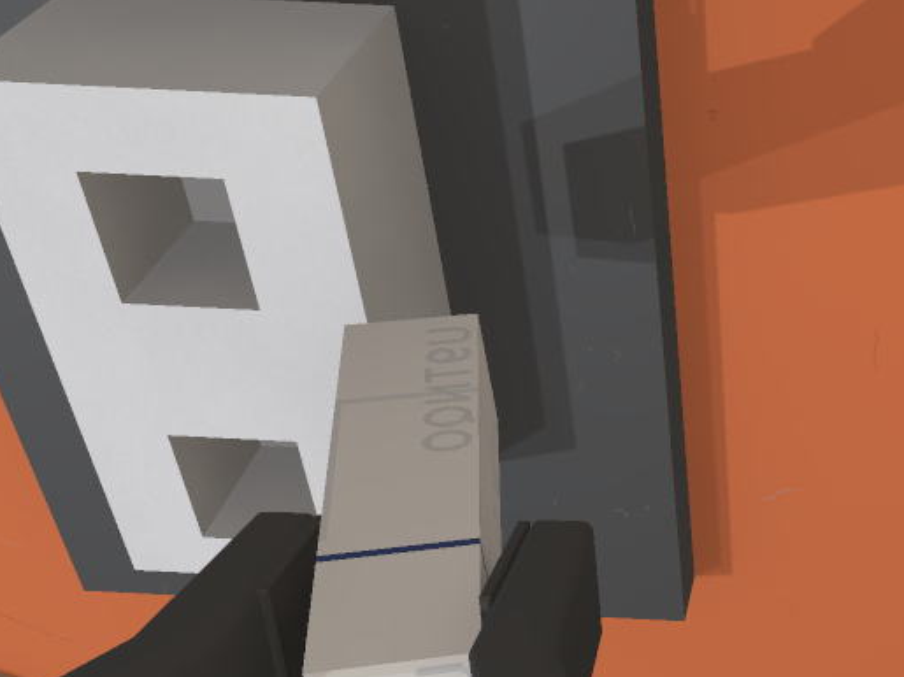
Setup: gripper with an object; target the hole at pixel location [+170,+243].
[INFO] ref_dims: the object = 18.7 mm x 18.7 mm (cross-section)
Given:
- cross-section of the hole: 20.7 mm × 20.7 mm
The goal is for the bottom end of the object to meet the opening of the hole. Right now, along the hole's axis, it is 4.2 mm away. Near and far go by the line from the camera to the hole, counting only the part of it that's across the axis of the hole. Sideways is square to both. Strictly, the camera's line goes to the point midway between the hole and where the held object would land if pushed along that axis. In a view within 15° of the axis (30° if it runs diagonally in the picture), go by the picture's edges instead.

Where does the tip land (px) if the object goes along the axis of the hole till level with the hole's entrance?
(431, 356)
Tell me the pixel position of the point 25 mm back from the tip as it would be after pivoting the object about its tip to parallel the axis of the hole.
(373, 467)
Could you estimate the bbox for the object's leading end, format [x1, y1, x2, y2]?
[352, 316, 490, 424]
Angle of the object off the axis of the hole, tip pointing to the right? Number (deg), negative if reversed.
-11
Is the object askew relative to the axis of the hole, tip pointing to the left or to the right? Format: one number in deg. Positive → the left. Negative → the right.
11
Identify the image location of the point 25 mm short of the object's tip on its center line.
(420, 466)
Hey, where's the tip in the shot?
(423, 371)
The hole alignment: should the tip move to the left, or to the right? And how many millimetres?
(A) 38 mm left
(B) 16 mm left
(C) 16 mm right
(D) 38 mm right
A
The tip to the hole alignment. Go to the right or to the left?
left
